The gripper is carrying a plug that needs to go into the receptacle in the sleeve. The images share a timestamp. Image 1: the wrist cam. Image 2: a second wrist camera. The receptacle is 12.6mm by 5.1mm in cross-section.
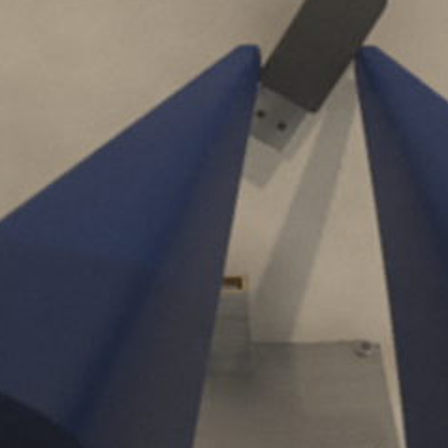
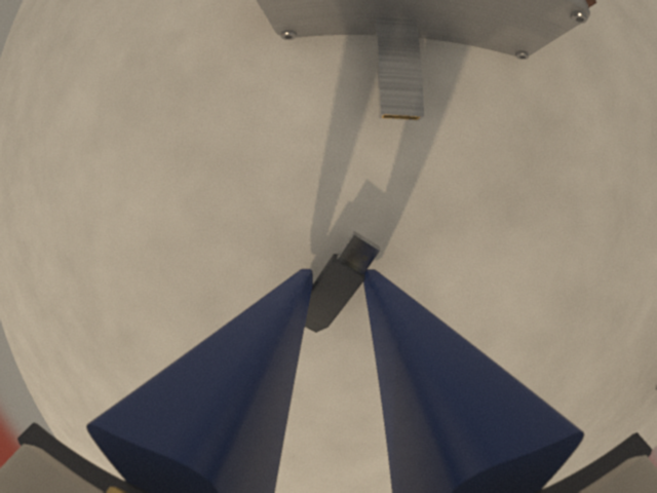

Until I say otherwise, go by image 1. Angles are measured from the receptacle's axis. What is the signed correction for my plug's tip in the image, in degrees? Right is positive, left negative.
32.3°
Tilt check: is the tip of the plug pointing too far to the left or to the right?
left
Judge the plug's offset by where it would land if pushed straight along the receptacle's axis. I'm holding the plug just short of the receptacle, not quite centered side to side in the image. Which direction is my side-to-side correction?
Leftward.
